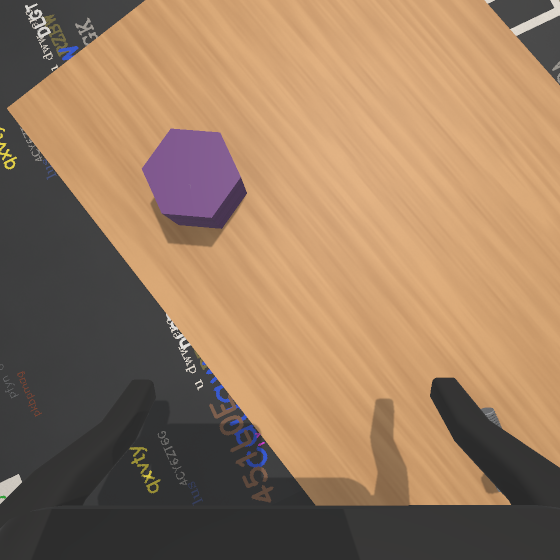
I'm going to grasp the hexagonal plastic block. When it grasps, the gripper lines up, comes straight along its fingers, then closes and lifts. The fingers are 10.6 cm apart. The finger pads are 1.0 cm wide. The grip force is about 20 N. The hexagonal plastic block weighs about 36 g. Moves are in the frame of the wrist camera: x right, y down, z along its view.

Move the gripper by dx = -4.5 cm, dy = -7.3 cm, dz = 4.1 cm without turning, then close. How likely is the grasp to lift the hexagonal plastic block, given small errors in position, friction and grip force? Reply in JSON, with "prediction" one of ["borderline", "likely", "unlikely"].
{"prediction": "borderline"}

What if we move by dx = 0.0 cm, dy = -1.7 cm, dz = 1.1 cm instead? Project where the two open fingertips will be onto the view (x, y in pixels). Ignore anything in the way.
(164, 342) and (419, 340)

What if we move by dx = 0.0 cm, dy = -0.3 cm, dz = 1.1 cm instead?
(163, 374) and (419, 372)

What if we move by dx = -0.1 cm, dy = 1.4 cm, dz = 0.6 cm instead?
(158, 420) and (423, 419)

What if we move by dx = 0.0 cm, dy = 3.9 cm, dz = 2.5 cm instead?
(173, 460) and (408, 459)

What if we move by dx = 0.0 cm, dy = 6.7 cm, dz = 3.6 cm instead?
(180, 506) and (400, 506)

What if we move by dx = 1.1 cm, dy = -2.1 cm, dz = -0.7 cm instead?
(177, 339) and (468, 336)

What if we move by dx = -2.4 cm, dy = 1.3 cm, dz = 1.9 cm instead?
(113, 406) and (357, 405)
